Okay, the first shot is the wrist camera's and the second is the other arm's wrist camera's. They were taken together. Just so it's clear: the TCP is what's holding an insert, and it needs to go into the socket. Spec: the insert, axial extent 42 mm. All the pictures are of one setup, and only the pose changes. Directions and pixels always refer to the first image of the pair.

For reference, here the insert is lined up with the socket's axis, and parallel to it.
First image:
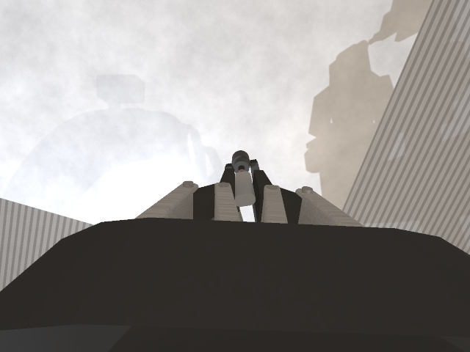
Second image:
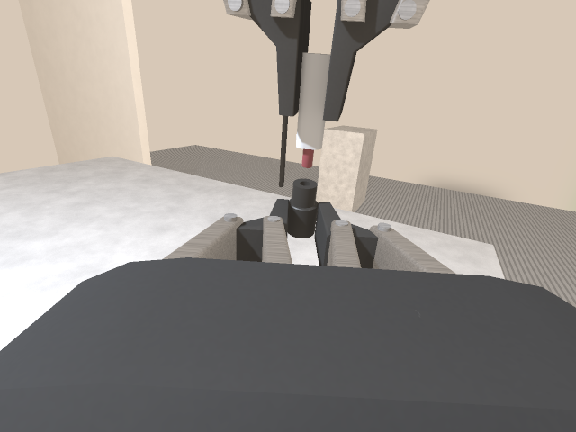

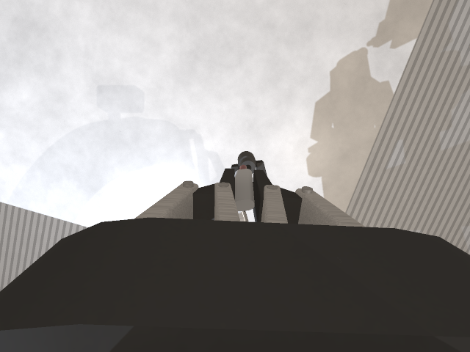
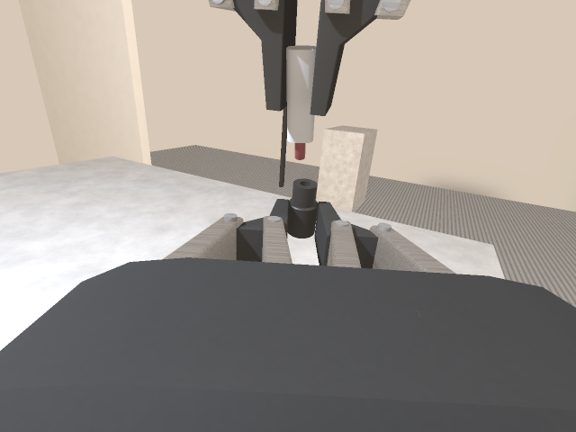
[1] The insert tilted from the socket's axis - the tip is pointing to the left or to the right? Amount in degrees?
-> 3.8° right
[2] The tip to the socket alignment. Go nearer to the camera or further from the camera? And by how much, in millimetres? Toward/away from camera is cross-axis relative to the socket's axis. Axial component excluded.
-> 3.9 mm further
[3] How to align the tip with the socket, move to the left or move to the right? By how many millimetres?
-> 3.1 mm right
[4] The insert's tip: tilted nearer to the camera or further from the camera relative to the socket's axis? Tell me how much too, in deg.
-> 10.2° nearer
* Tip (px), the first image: [243, 167]
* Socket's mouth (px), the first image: [248, 168]

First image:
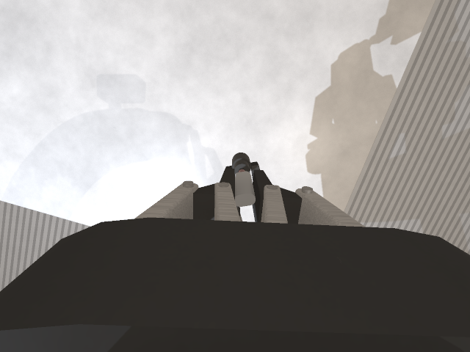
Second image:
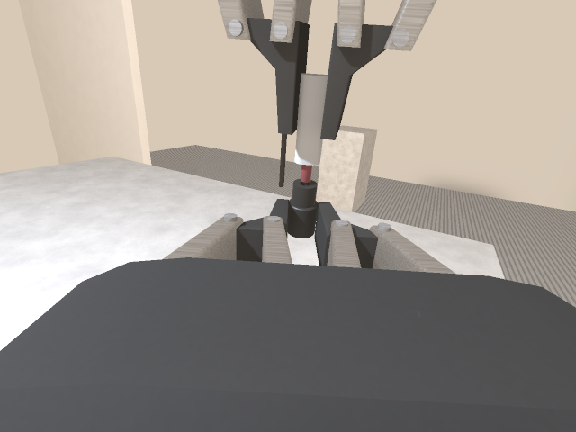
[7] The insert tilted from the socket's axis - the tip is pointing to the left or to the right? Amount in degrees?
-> 0.2° right
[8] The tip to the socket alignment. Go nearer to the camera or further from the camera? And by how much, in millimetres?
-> 0.0 mm
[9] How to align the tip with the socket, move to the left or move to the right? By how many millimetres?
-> 0.0 mm
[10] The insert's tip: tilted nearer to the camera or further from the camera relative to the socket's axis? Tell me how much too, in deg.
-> 0.0°
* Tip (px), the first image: [242, 172]
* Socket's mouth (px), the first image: [242, 171]

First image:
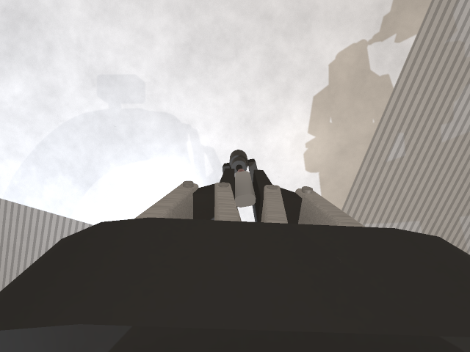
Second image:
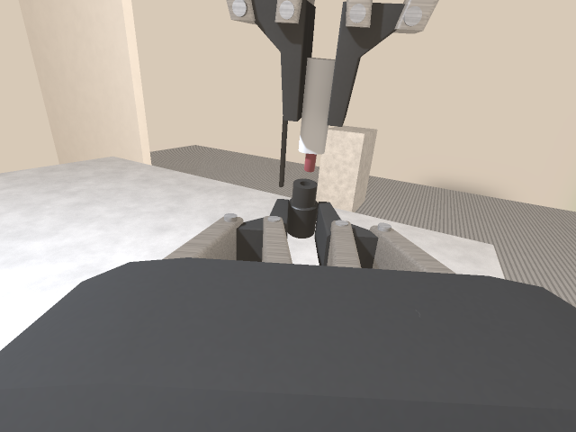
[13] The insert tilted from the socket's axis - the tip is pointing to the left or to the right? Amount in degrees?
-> 0.9° left
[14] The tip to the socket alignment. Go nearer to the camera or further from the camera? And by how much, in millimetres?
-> 0.6 mm nearer
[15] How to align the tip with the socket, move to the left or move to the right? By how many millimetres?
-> 1.1 mm left
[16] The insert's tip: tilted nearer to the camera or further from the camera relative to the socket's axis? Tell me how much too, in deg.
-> 1.1° nearer
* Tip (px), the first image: [241, 171]
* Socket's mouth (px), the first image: [239, 167]

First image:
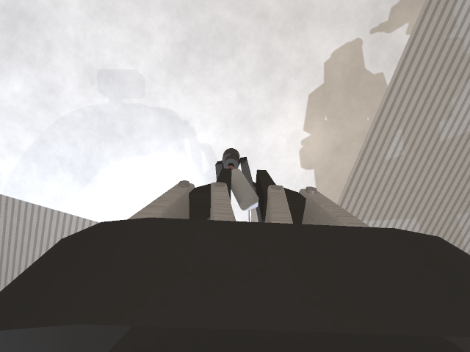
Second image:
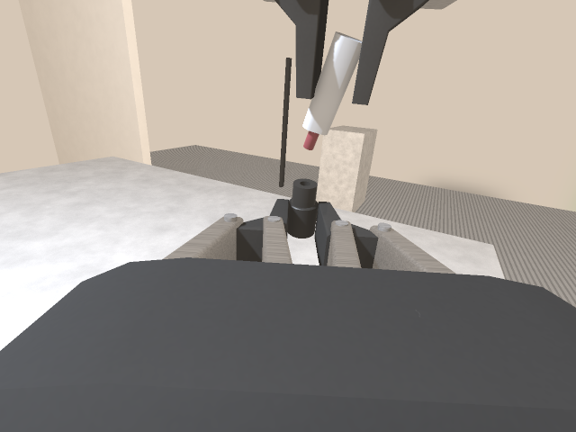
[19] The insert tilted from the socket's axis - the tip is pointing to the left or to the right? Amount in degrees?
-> 15.4° left
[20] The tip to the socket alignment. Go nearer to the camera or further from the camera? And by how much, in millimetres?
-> 3.2 mm further
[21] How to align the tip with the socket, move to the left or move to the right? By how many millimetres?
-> 0.7 mm right
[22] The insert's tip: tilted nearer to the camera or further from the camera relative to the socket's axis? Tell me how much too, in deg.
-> 6.2° nearer
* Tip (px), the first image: [229, 168]
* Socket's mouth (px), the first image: [230, 165]

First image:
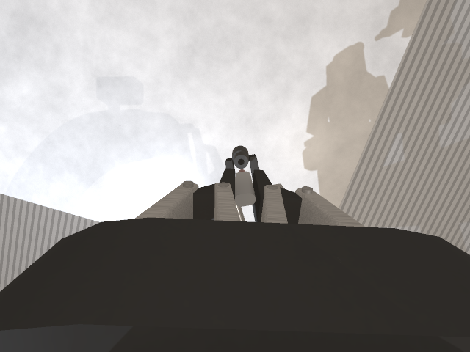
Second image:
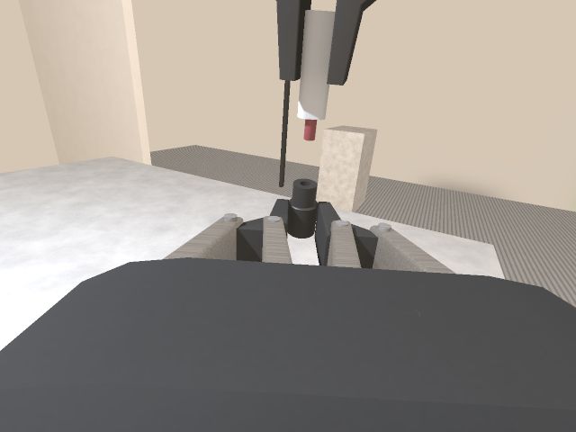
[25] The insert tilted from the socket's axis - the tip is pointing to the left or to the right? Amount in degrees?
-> 0.0°
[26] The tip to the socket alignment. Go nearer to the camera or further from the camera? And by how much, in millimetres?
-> 1.3 mm nearer
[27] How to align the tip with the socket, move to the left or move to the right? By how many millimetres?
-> 0.2 mm right
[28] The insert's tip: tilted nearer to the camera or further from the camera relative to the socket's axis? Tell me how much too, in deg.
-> 0.0°
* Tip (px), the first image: [241, 172]
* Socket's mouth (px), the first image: [241, 161]
